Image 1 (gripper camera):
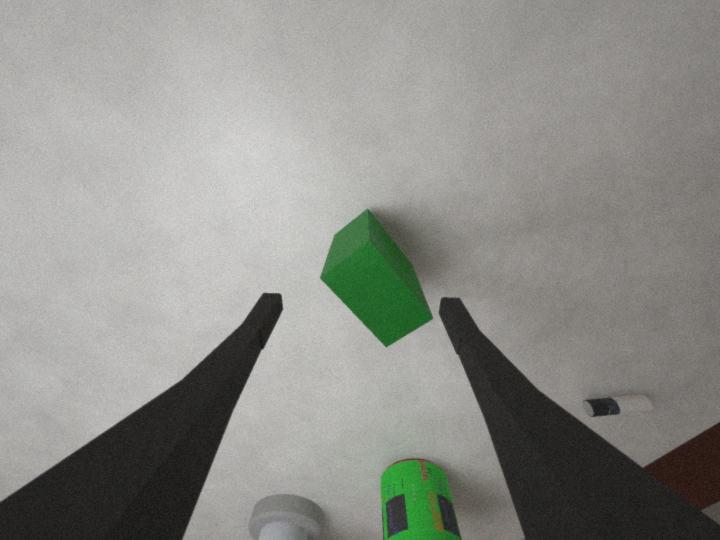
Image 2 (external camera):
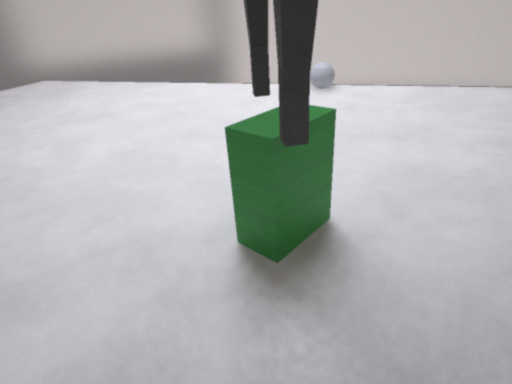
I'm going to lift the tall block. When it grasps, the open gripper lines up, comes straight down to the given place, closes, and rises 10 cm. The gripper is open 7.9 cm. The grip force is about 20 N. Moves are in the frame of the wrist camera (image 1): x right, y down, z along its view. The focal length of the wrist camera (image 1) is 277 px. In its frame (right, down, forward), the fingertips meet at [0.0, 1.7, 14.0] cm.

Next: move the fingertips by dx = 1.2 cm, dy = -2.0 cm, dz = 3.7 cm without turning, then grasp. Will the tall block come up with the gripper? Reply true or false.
true

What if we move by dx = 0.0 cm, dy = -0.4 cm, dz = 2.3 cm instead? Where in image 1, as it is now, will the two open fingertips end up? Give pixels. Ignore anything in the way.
[293, 290] and [428, 294]

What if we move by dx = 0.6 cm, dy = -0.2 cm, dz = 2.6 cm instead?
[305, 294] and [437, 297]

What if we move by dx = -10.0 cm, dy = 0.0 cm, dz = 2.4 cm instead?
[125, 297] and [258, 300]
